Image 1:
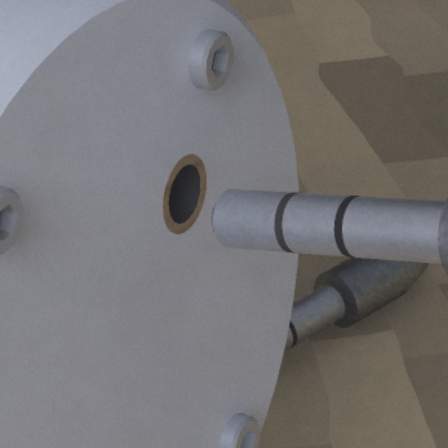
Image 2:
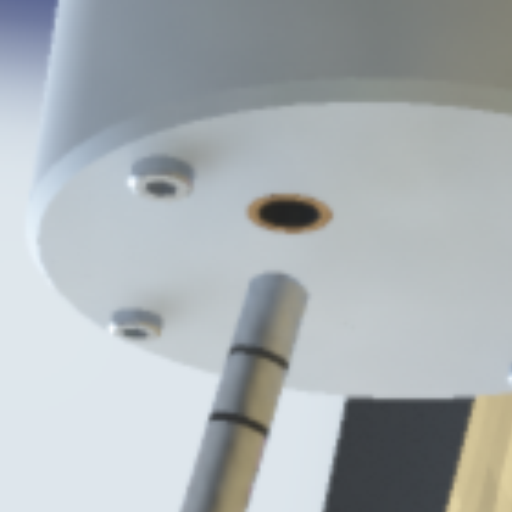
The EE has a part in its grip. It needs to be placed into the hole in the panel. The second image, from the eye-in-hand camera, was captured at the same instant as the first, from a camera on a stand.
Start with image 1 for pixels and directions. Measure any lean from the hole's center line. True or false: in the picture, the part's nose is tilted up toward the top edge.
False

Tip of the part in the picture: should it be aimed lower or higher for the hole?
higher

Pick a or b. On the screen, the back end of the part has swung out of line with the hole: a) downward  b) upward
b

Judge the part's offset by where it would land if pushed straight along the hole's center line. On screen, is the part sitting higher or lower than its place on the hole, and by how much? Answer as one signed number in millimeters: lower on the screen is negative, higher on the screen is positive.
-2 mm

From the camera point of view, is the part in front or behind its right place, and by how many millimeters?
In front, 2 mm

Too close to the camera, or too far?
Too close.

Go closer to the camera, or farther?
Farther.

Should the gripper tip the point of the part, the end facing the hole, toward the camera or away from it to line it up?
Toward the camera

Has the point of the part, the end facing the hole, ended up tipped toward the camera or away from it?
Away from it
